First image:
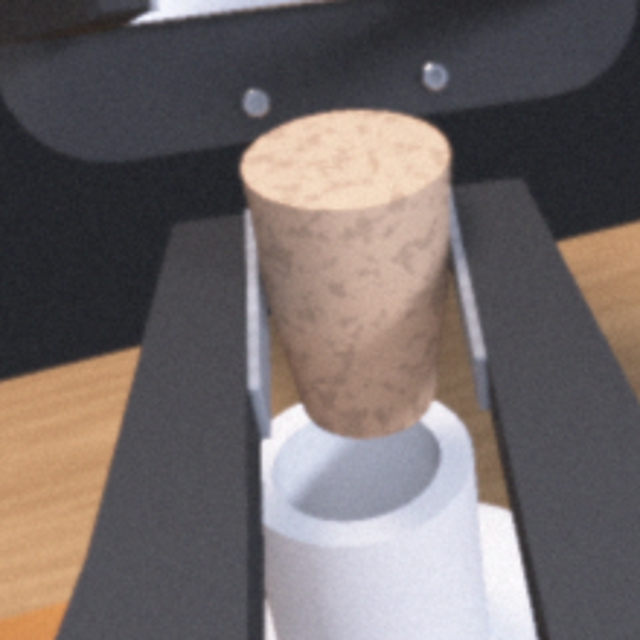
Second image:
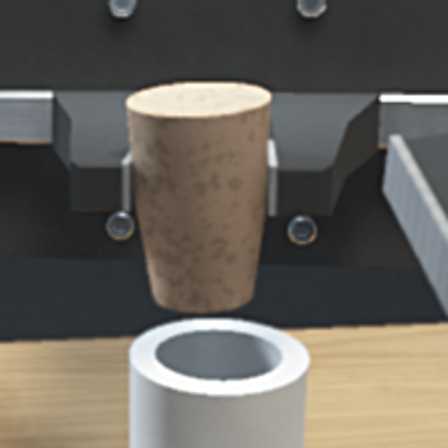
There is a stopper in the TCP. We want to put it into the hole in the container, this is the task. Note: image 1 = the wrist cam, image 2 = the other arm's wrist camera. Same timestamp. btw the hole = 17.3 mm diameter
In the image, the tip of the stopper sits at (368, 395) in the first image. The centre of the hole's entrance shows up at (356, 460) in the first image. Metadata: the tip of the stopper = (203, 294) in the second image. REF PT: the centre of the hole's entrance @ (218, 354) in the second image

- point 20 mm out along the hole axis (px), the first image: (330, 299)
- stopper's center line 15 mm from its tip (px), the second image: (200, 185)
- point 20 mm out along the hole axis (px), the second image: (221, 212)
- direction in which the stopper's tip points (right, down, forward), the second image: [0.07, 0.94, 0.34]
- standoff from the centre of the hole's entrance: 8 mm
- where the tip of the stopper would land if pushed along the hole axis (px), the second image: (201, 352)
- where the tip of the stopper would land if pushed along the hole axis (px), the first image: (378, 460)
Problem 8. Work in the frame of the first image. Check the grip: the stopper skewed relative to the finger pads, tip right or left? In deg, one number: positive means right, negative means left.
-2
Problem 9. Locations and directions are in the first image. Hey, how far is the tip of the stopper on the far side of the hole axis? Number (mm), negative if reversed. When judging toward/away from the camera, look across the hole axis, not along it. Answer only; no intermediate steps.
0
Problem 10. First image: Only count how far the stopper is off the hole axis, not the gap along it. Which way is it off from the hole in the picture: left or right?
Right
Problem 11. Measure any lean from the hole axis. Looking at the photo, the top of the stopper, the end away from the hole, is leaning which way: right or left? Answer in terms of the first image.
right
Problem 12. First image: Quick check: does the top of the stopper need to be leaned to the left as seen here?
Yes.
